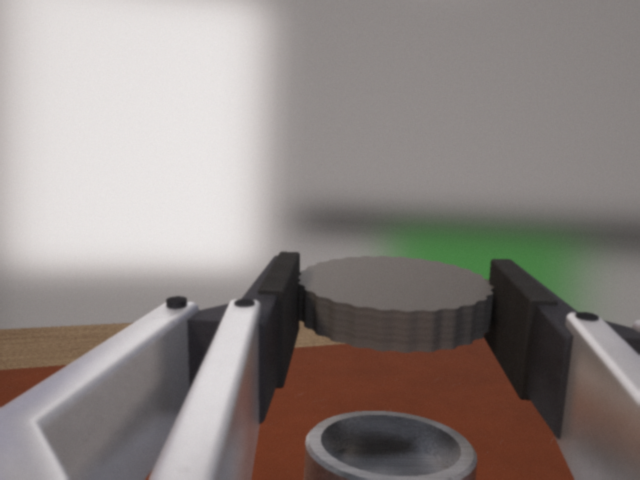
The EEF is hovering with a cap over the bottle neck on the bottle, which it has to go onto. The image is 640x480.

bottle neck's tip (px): (389, 441)
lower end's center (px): (391, 313)
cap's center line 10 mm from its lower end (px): (393, 283)
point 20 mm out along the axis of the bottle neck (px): (393, 381)
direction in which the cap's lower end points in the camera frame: [-0.02, 0.98, 0.22]
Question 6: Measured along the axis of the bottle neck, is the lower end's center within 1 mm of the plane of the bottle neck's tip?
no
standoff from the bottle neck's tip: 41.7 mm
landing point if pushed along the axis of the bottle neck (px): (385, 441)
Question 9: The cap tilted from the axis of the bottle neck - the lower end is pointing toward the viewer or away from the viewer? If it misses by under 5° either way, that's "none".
away
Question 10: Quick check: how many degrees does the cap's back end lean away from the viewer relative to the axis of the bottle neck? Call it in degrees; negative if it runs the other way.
-8
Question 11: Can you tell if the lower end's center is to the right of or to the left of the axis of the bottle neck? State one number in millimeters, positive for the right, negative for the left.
-1.5
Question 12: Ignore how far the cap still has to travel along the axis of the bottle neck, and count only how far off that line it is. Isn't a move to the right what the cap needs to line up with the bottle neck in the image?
Yes
